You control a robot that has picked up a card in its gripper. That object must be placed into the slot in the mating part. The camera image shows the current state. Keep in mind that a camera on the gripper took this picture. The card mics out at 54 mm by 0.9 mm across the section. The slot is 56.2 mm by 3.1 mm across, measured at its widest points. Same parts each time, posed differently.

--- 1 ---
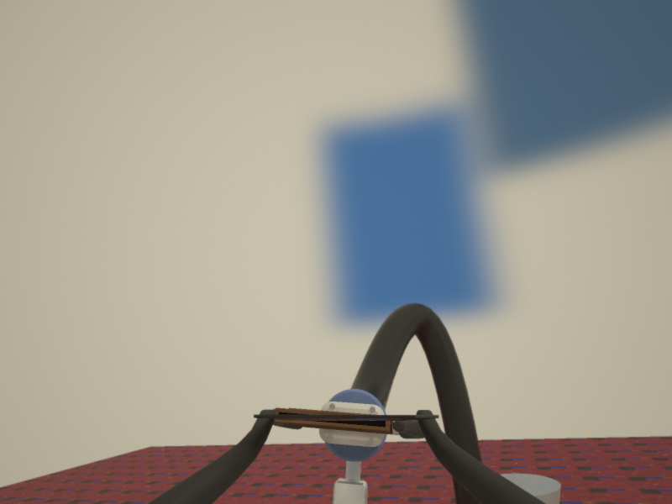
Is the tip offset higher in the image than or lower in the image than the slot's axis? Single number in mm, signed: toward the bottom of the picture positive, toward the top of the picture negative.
0.6
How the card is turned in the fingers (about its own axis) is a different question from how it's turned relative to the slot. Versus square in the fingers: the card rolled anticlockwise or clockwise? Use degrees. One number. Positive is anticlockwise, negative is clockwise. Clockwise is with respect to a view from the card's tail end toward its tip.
0
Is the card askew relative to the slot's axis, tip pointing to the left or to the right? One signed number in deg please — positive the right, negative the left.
-6
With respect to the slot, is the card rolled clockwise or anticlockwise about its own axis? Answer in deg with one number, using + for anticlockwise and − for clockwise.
4
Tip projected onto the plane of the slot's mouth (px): [349, 420]

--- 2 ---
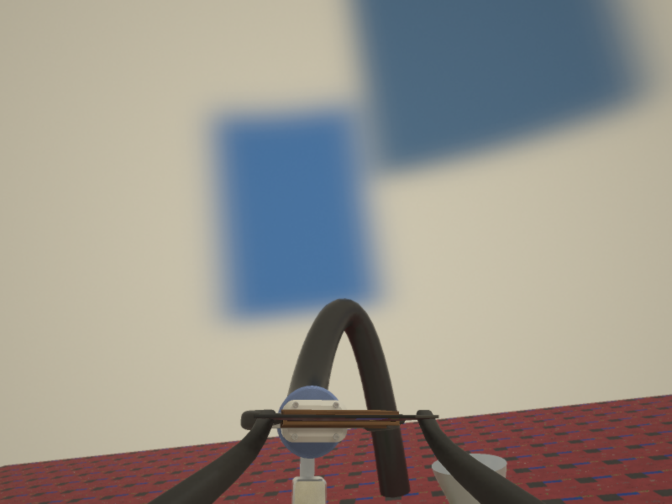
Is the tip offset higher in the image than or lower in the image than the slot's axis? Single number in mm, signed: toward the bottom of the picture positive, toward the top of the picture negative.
1.0
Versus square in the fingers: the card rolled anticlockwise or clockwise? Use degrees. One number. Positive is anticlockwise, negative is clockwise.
0
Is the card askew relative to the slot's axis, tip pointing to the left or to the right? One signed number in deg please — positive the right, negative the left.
8
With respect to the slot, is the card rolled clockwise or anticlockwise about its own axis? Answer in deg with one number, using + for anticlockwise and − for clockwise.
0
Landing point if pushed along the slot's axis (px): [341, 420]

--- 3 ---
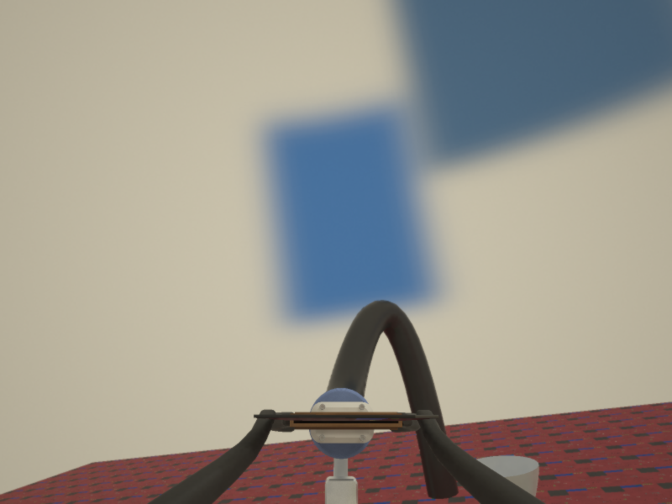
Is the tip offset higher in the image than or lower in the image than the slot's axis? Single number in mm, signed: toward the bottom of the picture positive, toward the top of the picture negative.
0.0
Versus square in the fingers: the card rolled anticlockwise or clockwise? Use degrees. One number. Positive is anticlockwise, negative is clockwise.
0
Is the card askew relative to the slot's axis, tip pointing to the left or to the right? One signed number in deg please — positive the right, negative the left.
0
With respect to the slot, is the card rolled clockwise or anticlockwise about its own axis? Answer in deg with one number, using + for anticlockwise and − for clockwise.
0
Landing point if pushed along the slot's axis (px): [345, 420]

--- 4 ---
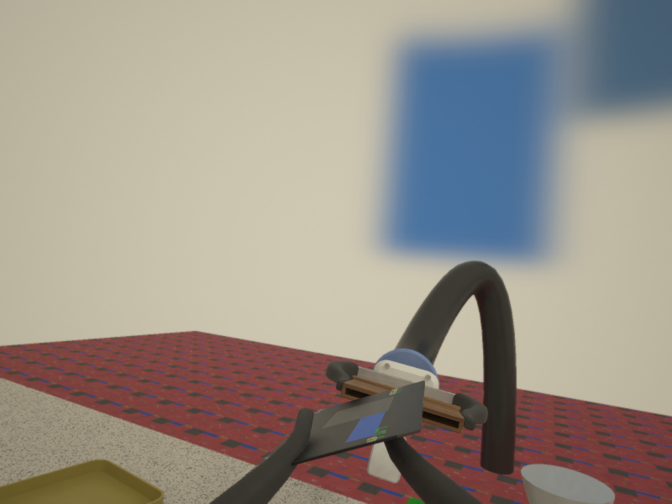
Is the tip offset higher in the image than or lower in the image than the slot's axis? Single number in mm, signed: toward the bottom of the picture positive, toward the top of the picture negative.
-5.5
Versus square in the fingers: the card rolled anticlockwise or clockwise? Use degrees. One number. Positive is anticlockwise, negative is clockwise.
17
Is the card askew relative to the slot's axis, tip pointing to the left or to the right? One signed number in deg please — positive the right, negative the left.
2
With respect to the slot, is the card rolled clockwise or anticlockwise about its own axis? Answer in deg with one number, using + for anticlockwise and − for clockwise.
31
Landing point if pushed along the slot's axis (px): [372, 395]

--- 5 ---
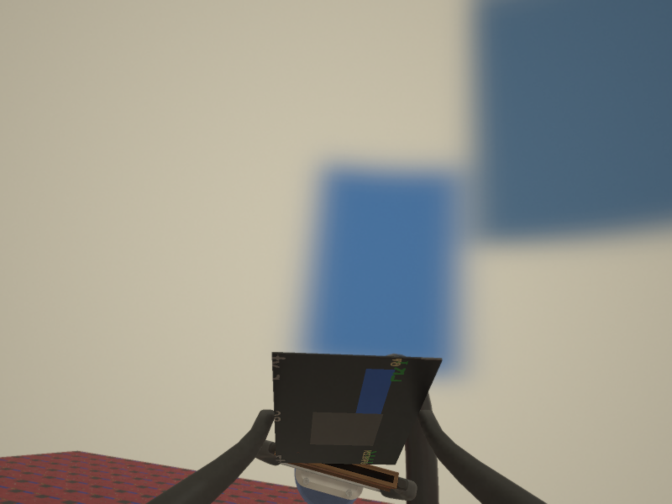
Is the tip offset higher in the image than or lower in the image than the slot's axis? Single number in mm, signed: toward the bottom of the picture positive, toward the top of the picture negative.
0.1
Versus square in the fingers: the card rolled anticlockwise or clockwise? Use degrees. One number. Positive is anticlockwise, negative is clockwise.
1
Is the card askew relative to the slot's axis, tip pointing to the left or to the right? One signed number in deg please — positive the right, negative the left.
-4
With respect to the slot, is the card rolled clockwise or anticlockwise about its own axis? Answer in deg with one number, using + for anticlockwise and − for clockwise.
14
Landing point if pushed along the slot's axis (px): [336, 464]

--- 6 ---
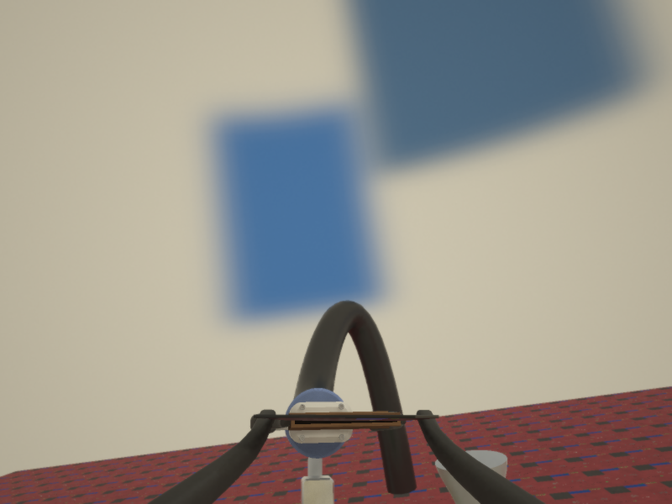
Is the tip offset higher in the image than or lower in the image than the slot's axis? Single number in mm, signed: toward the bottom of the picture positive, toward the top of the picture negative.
0.1
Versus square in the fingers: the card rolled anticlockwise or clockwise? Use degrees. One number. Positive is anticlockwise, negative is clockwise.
0
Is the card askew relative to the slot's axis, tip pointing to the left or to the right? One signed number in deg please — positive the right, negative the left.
7
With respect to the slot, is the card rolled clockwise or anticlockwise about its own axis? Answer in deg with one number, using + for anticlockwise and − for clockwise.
-1
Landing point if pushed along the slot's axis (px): [339, 420]

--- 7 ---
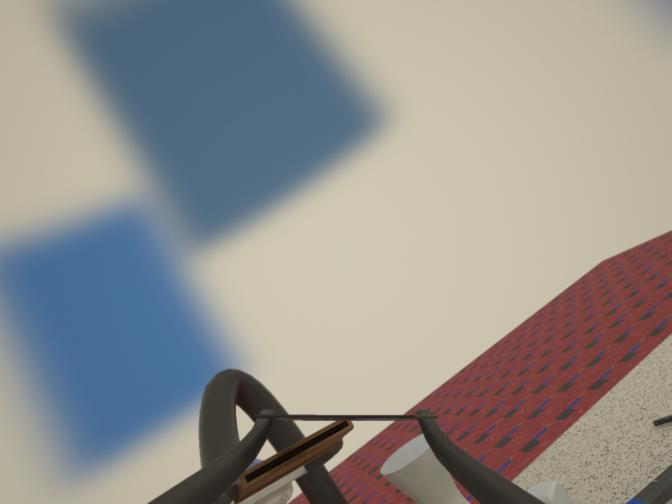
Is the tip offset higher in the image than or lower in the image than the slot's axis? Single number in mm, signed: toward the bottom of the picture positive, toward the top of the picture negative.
-10.7
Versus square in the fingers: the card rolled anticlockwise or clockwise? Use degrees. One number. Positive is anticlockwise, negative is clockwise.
0
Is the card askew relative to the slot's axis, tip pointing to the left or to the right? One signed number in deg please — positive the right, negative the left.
16
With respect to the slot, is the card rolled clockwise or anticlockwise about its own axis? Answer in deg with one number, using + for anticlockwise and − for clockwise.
-28
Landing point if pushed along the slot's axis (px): [336, 428]

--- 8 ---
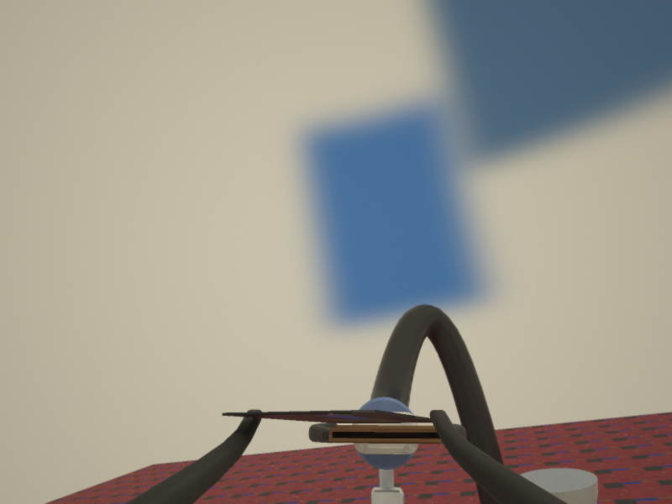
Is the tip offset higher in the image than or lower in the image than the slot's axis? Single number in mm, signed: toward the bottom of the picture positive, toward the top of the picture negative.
-6.0
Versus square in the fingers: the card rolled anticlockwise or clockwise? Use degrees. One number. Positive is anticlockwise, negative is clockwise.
0
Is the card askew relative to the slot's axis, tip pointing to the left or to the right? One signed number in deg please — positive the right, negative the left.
19
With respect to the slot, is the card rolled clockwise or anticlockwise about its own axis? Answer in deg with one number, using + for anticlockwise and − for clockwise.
0
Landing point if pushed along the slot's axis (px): [391, 422]
